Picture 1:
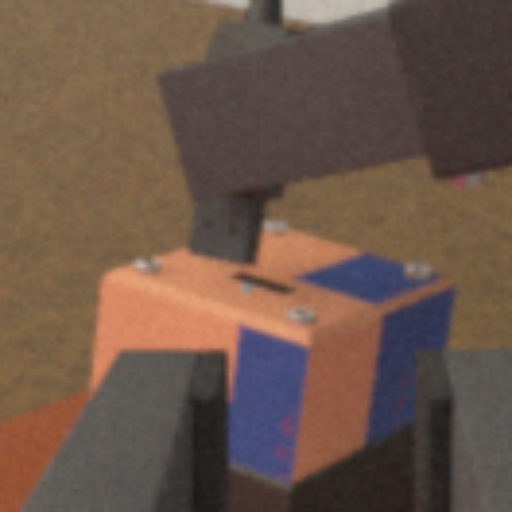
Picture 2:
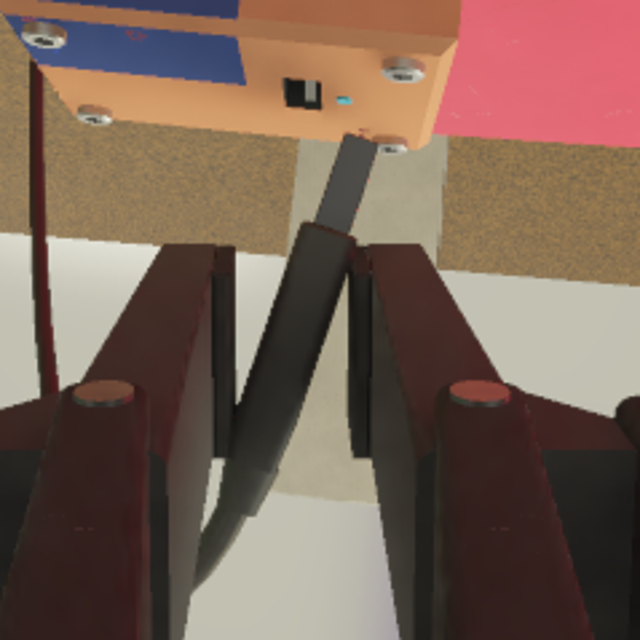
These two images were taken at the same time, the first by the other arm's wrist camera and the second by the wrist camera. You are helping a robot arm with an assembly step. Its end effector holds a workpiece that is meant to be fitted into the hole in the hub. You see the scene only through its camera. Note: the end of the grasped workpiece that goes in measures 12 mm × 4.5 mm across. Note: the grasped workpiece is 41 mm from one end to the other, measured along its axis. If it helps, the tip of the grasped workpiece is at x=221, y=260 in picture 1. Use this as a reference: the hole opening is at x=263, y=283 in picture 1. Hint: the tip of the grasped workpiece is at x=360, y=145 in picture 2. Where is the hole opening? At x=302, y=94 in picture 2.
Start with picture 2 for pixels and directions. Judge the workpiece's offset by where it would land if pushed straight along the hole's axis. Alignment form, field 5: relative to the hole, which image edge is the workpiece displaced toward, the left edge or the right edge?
Right edge
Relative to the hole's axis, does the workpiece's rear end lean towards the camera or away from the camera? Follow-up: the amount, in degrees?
Away, 5 deg
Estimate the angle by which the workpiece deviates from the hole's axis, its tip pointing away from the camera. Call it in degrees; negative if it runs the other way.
-5
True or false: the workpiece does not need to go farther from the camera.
True
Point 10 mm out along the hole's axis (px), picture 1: x=270, y=229
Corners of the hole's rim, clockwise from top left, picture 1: x=227, y=276, x=242, y=271, x=299, y=290, x=285, y=295
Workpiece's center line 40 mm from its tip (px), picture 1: x=261, y=31
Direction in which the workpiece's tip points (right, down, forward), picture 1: [-0.17, 0.98, 0.03]
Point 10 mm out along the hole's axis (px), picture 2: x=293, y=172
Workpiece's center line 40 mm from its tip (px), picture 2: x=255, y=452
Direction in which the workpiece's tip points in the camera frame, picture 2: [0.33, -0.93, 0.15]
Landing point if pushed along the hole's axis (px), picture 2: x=364, y=110
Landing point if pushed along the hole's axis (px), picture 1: x=218, y=285
